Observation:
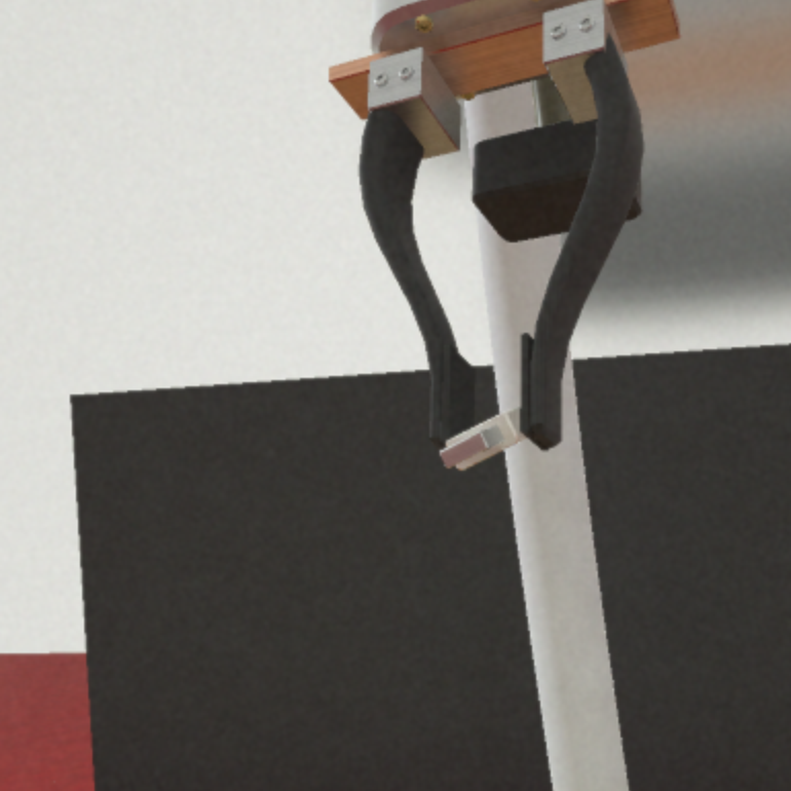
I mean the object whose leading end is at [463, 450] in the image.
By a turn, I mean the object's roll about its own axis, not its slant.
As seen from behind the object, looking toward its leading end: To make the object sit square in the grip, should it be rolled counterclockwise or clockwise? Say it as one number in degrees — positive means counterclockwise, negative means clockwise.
18
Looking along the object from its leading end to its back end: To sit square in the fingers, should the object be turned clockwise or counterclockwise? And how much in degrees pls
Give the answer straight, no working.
Clockwise, 18°
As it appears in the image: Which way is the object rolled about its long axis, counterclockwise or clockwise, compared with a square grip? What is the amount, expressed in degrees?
Counterclockwise, 18°
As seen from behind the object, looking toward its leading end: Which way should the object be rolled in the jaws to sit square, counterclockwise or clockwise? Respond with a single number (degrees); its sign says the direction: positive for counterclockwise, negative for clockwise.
18
